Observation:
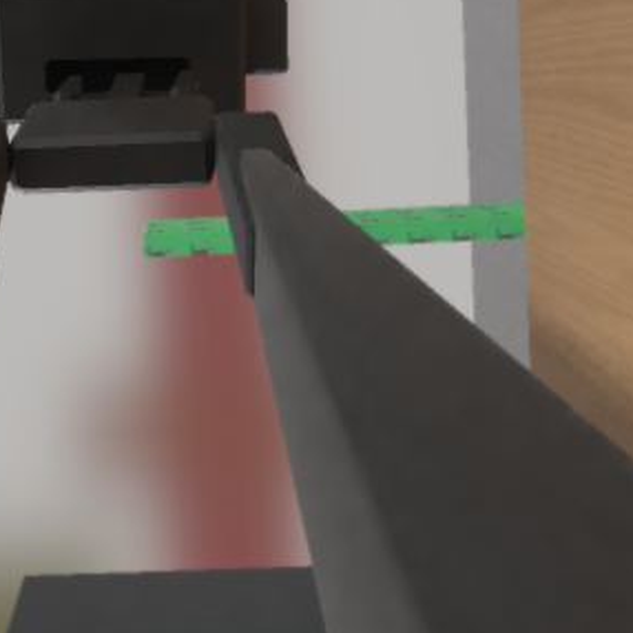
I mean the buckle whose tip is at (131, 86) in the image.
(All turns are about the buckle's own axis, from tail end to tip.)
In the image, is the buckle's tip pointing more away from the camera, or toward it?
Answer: Away
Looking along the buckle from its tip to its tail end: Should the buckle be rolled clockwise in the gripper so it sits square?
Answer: No
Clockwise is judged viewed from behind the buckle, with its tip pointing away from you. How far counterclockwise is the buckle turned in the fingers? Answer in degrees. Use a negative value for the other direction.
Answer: 3
